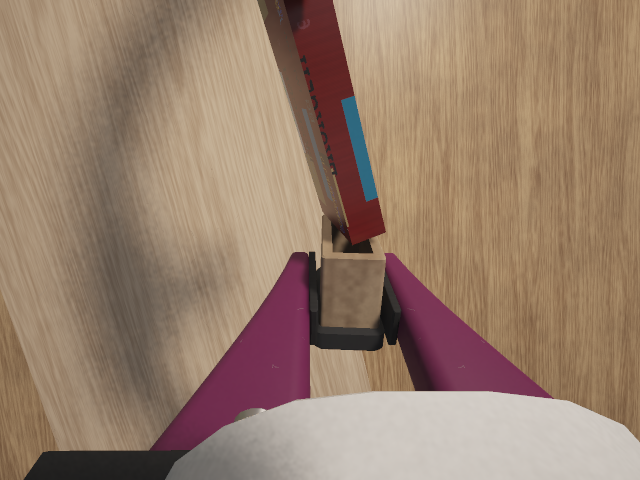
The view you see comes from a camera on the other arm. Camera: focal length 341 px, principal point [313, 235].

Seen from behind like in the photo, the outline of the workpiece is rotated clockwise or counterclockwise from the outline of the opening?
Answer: counterclockwise

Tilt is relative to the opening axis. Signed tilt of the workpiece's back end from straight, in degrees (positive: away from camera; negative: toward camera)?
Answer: -7°

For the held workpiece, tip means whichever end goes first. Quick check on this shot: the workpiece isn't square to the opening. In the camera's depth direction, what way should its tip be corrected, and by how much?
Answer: Toward the camera, 7°

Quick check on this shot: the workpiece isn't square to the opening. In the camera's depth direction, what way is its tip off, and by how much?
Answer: Away from the camera, 7°

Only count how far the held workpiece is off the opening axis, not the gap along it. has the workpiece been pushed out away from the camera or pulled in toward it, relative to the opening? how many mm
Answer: pushed out away from the camera, 3.6 mm

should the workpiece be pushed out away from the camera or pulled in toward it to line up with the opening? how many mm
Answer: pulled in toward the camera, 3.6 mm

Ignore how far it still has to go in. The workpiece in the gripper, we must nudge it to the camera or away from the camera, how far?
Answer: To the camera, 3.6 mm.

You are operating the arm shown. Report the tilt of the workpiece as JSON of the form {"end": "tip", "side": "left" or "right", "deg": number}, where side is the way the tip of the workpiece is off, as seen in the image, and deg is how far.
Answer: {"end": "tip", "side": "right", "deg": 17}

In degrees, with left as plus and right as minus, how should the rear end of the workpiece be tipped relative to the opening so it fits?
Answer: -17°

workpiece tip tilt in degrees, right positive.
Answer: 17
